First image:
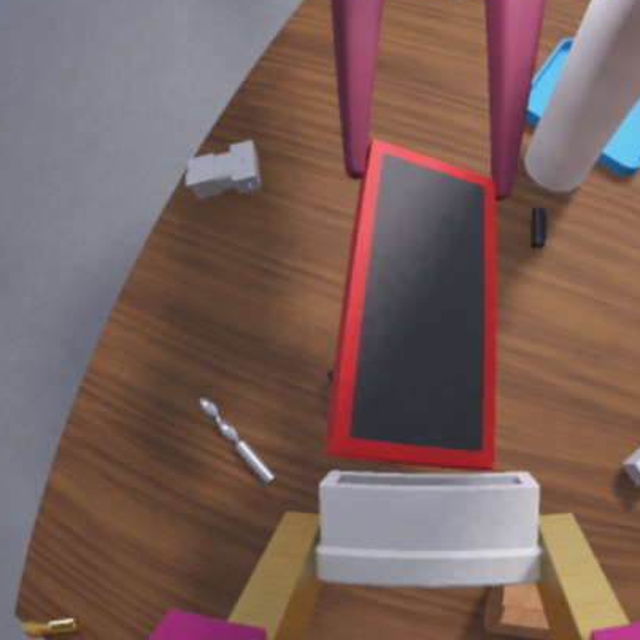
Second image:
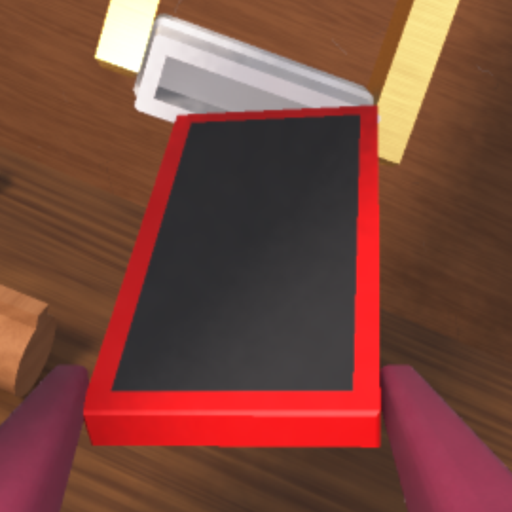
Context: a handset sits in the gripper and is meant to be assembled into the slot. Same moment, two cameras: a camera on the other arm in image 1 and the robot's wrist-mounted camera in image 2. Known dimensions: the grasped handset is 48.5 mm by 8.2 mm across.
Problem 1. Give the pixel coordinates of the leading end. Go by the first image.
[412, 464]

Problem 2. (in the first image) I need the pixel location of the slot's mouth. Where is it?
[429, 481]

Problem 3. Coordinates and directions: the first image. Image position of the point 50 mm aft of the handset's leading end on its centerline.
[422, 301]

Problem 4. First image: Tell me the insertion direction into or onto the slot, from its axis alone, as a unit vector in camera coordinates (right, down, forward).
[-0.01, 0.98, -0.20]

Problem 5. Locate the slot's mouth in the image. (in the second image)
[258, 112]

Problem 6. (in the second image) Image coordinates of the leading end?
[277, 124]

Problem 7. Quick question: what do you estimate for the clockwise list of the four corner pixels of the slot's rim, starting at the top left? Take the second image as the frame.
[166, 55], [361, 125], [345, 165], [153, 98]

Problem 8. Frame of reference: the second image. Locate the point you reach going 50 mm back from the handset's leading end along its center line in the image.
[258, 241]

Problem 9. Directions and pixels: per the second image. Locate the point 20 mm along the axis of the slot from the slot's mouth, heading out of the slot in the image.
[263, 131]

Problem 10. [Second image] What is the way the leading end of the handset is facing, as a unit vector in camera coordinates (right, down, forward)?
[0.11, -0.69, 0.72]

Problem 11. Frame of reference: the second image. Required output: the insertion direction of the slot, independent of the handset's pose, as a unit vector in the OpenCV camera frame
[-0.03, -0.49, 0.87]

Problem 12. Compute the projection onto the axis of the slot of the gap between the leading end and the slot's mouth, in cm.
0.48 cm

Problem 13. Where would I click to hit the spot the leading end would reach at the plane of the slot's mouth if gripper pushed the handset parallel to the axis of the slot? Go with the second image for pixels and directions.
[276, 120]

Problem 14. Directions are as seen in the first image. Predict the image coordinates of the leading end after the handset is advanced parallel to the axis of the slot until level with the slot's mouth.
[412, 480]

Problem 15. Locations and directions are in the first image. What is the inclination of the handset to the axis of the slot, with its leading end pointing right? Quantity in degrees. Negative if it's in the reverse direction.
-3

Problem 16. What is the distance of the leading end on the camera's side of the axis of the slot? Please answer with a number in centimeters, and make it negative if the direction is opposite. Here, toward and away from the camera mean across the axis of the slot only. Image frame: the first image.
-0.05

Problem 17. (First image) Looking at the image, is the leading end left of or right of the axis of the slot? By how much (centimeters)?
Left, 0.48 cm

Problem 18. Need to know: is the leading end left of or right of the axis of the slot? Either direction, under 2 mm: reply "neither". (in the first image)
Left

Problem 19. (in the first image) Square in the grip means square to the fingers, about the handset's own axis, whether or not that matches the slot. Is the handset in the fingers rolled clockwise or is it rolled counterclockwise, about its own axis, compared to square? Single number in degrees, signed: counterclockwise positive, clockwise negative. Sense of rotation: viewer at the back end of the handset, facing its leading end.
6

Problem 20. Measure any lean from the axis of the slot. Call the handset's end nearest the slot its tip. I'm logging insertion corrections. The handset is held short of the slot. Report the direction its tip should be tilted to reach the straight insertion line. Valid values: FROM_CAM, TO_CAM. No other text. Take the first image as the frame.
FROM_CAM

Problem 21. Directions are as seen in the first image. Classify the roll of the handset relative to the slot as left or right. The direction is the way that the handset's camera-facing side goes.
Right

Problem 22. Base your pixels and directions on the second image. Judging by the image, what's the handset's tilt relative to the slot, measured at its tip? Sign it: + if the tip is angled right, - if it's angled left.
8°

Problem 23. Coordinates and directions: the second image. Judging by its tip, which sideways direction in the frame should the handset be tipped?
Left

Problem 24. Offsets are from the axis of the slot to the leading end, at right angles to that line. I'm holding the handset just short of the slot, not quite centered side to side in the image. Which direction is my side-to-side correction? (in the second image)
Leftward.
